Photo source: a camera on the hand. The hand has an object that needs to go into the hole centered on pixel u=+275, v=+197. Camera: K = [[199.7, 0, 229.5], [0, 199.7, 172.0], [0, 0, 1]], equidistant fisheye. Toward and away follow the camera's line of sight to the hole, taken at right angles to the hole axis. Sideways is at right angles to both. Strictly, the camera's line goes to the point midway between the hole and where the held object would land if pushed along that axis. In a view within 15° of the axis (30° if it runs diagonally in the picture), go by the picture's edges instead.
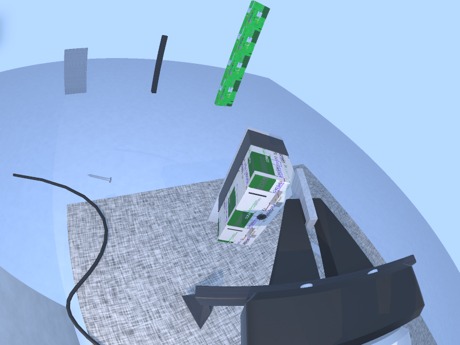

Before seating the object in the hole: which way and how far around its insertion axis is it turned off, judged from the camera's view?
counterclockwise 18.5°
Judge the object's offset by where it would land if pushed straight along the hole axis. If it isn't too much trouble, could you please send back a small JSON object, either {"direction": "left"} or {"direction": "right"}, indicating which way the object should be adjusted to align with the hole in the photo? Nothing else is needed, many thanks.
{"direction": "left"}
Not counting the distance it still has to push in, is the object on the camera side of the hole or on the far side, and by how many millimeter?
On the camera side, 31.5 mm.
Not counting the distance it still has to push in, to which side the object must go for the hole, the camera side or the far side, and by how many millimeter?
To the far side, 31.5 mm.
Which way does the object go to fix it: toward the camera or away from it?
Away from the camera, 31.5 mm.
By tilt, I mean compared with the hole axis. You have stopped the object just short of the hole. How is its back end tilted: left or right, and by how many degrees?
Left, 3.0°
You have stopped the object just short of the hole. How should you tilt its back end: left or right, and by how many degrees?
Right, 3.0°
